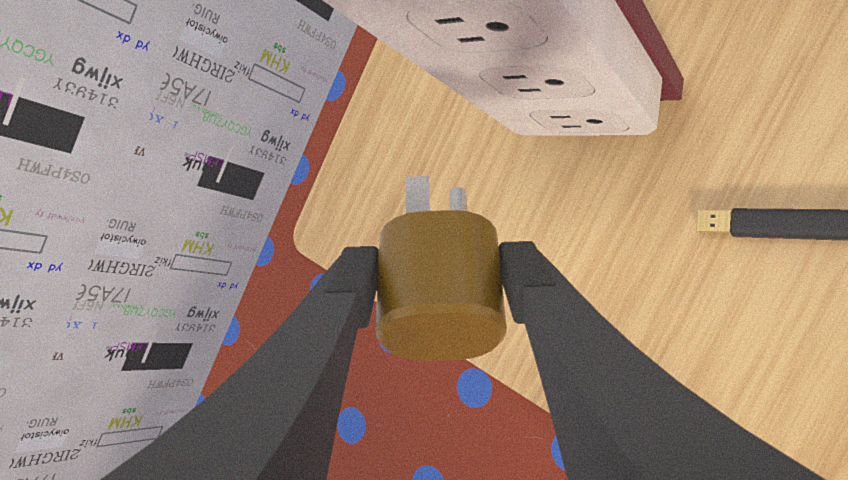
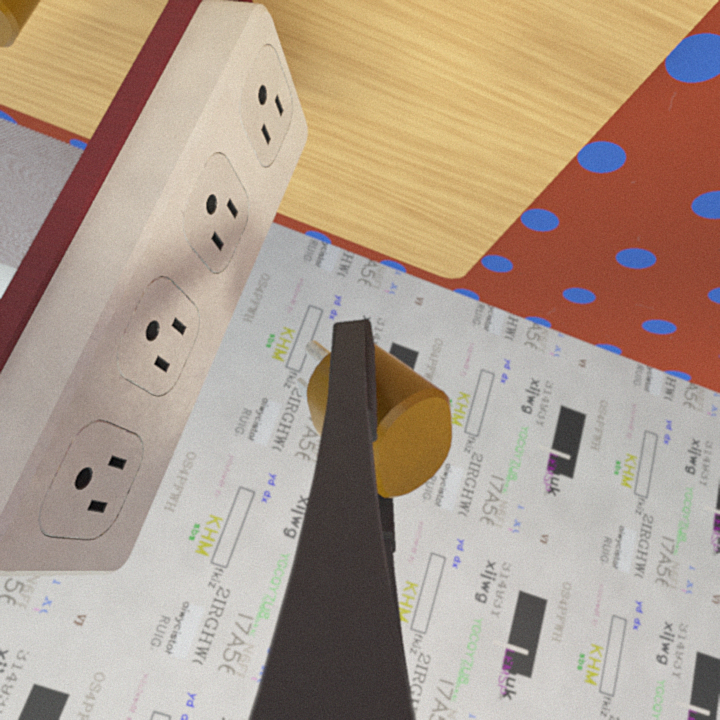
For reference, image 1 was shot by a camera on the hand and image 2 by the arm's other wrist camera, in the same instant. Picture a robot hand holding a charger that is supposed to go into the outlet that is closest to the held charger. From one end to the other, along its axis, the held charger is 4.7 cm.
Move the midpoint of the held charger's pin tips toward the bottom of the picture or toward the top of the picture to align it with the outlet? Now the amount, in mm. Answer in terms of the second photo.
down, 4.9 mm
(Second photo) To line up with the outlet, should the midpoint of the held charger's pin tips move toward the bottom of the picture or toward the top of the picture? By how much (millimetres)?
down, 4.9 mm
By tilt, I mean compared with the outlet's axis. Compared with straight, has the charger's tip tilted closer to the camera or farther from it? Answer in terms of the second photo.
Farther from the camera.
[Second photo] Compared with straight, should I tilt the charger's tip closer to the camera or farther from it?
Closer to the camera.
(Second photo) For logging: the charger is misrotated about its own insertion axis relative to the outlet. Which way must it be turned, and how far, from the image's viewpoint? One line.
counterclockwise 27 degrees
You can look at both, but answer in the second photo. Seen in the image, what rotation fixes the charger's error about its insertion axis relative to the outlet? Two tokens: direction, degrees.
anticlockwise 27
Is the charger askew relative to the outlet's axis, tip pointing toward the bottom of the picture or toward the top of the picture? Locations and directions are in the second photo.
up
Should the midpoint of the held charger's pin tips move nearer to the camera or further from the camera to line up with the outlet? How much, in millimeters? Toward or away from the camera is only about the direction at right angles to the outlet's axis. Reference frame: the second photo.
nearer, 12.0 mm
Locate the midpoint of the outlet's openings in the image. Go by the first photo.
(477, 28)
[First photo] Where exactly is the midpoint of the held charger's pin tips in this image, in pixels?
(436, 192)
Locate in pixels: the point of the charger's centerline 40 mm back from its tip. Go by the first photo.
(440, 314)
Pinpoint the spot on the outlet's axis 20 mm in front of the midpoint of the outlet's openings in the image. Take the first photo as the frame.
(467, 101)
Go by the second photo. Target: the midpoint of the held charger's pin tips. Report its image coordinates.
(314, 362)
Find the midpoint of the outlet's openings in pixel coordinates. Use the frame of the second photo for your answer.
(162, 338)
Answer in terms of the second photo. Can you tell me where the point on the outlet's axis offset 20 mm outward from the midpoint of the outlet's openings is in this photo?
(222, 355)
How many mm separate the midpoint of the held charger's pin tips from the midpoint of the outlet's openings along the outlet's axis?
43.4 mm
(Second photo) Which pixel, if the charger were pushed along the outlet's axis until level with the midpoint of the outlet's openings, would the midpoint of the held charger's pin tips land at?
(188, 329)
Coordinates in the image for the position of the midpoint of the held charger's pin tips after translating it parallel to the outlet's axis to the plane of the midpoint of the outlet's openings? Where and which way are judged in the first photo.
(457, 43)
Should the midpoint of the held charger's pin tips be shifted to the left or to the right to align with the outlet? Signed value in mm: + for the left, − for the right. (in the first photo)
-5.0
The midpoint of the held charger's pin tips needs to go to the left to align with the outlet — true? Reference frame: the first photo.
no
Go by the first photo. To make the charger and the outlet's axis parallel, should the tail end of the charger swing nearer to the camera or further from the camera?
further
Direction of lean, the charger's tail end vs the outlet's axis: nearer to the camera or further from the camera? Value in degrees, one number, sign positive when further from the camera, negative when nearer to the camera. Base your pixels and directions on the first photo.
-34
